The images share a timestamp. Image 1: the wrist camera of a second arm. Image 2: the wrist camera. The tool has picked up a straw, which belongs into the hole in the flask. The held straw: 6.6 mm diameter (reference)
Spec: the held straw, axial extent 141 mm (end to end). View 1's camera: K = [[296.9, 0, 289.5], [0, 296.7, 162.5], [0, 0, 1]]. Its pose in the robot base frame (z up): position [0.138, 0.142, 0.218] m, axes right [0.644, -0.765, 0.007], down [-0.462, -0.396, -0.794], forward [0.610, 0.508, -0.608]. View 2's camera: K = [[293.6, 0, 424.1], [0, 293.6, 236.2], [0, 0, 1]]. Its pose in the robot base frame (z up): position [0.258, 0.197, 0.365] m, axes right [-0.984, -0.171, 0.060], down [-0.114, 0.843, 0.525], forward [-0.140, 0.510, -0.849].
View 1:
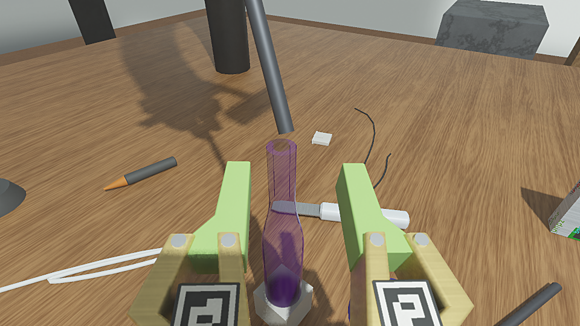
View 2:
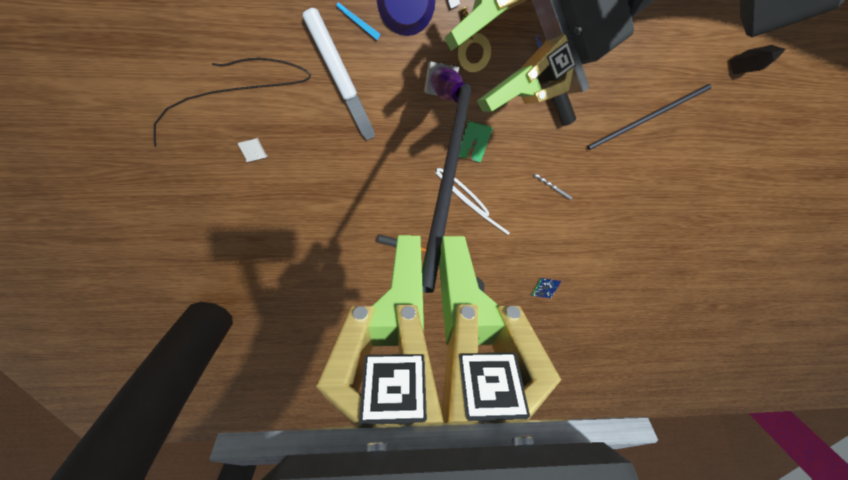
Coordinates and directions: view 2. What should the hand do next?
Tilt the straw's back end 14° to the right and 25° toward the top of the picture, pivoting on its leading end. Shift the straw 1.5 mm to the left and 3.5 mm toward the bottom of the picture. Then push it straight in.
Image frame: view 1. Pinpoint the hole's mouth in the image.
[281, 146]
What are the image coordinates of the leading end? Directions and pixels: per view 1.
[286, 132]
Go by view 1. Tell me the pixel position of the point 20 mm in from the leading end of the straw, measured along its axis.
[274, 83]
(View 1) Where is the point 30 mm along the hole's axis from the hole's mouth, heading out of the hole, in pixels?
[280, 79]
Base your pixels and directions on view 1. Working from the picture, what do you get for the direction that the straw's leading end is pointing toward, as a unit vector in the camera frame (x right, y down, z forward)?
[0.24, 0.95, 0.20]
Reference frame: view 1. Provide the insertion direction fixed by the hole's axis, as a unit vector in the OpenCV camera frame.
[-0.01, 0.79, 0.61]
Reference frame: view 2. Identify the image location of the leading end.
[465, 88]
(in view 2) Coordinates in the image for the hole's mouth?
[461, 93]
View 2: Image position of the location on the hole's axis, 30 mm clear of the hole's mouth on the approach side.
[469, 98]
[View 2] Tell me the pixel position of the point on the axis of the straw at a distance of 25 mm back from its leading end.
[461, 112]
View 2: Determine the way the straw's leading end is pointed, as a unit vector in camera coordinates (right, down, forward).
[0.19, -0.83, 0.53]
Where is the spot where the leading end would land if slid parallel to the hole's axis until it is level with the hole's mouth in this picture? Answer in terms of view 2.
[463, 87]
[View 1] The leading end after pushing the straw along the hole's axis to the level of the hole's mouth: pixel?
[286, 150]
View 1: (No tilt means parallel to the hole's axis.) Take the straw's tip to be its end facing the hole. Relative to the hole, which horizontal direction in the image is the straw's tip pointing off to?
Right
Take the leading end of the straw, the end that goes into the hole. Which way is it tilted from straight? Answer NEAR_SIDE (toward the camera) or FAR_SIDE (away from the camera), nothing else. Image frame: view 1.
NEAR_SIDE
